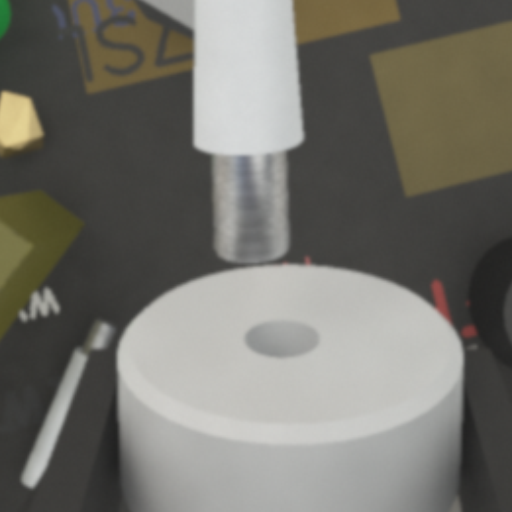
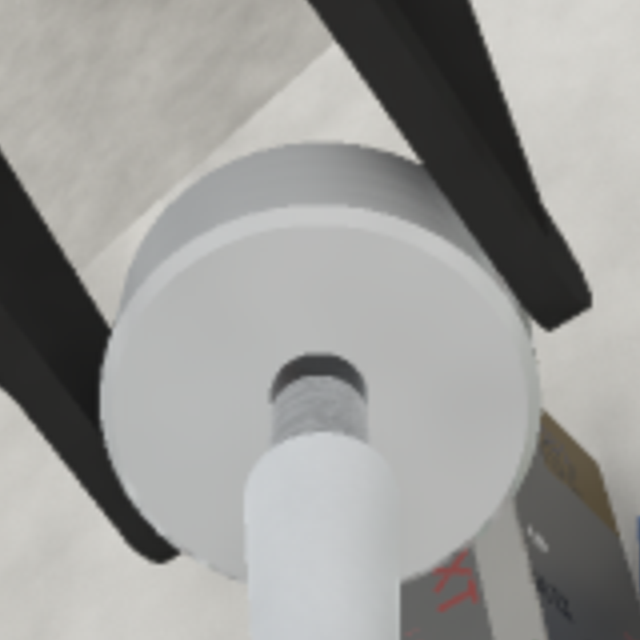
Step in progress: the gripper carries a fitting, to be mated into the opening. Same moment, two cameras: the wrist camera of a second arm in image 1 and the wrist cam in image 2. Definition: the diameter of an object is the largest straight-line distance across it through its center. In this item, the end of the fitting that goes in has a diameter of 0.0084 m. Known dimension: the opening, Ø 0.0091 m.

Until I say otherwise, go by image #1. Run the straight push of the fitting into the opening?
Not yet. Move the fitting 3 mm to the right and 4 mm further from the camera. Then guide it straight in.
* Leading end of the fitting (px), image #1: (252, 249)
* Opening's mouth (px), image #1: (282, 338)
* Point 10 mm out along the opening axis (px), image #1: (282, 257)
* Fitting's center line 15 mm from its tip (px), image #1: (247, 118)
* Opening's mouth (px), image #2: (319, 396)
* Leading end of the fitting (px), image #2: (318, 417)
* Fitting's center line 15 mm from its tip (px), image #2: (321, 517)
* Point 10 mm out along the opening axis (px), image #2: (316, 455)
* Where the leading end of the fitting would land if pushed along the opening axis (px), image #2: (322, 344)
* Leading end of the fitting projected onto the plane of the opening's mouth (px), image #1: (252, 356)
